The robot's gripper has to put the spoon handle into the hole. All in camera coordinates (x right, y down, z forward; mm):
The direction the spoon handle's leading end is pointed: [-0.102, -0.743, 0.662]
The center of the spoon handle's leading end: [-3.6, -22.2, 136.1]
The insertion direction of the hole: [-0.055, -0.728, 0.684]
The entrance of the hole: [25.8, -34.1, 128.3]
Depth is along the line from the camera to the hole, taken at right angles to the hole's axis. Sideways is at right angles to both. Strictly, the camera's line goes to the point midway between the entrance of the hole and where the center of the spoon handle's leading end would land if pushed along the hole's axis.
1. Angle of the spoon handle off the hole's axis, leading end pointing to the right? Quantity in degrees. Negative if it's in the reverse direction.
-2
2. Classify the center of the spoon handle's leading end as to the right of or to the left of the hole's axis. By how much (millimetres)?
31.9 mm left
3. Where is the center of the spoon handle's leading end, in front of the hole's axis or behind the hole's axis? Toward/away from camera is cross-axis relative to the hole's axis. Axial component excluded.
Behind
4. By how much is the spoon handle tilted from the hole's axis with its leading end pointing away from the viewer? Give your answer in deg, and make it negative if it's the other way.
-2
